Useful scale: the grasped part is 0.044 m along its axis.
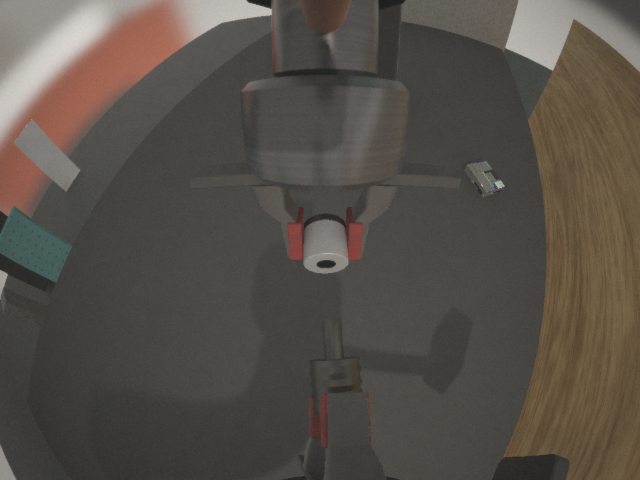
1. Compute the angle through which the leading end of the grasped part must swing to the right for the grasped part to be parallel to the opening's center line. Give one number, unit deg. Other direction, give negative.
2
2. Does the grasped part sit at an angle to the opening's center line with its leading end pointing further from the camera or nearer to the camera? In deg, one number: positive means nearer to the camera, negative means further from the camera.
7
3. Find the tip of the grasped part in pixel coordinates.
(331, 320)
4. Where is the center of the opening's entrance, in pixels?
(326, 264)
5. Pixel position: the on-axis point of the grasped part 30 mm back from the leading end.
(336, 382)
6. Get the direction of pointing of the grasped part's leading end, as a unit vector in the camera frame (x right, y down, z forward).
[-0.07, -0.91, 0.42]
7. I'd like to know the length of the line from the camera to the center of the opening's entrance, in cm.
12.9 cm
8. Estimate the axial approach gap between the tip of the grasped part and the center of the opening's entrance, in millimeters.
28.8 mm
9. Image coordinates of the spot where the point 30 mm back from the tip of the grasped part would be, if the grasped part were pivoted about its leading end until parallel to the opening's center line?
(334, 383)
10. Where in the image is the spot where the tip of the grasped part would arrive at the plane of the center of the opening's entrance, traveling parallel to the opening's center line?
(328, 265)
